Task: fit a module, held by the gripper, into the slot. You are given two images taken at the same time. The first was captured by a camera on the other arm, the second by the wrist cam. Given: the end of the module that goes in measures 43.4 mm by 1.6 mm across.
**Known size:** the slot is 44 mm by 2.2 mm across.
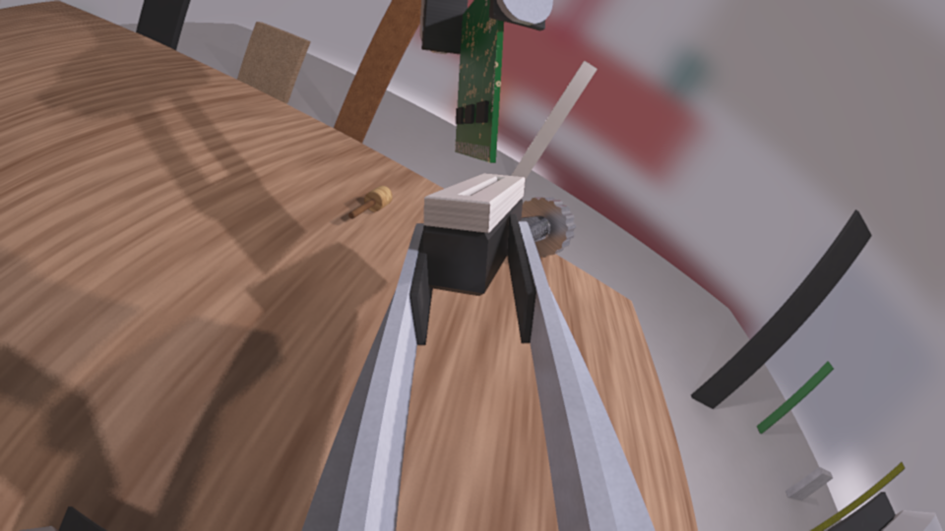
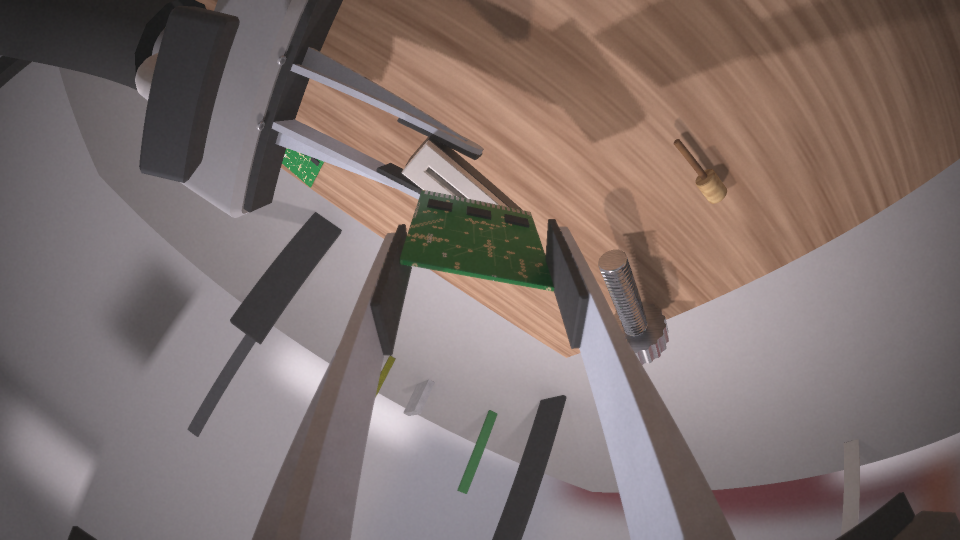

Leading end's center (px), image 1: (471, 156)
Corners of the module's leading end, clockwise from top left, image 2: (422, 189), (529, 211), (528, 215), (421, 193)

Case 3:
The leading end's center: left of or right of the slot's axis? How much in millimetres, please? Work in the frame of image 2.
Right, 3.3 mm

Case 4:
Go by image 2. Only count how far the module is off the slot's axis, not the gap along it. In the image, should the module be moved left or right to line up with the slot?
Left
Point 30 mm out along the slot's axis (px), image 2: (467, 236)

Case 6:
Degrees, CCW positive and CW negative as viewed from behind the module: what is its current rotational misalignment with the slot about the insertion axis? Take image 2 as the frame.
29°

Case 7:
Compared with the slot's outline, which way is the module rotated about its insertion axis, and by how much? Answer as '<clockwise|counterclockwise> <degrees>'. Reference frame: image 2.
counterclockwise 29
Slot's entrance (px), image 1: (486, 184)
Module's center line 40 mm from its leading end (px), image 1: (478, 28)
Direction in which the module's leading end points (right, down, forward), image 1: [-0.05, 0.94, 0.34]
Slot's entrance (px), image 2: (468, 202)
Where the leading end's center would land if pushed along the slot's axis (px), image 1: (470, 182)

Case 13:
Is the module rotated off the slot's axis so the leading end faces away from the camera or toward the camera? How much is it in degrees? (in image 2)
0 deg
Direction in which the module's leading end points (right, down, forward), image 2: [-0.03, -0.54, 0.84]
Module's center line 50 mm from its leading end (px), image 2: (479, 273)
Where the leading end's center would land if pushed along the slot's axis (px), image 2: (476, 194)

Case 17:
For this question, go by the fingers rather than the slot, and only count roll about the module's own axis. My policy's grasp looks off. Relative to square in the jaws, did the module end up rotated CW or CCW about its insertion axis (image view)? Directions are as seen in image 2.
CW

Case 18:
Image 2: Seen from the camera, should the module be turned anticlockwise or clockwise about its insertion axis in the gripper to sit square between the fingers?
Anticlockwise
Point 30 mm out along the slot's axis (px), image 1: (491, 84)
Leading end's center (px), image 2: (476, 202)

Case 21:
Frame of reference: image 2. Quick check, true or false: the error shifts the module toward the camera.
True

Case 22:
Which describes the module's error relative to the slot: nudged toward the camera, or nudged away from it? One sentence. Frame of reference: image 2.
It's nudged toward the camera.

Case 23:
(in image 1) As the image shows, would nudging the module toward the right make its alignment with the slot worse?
No
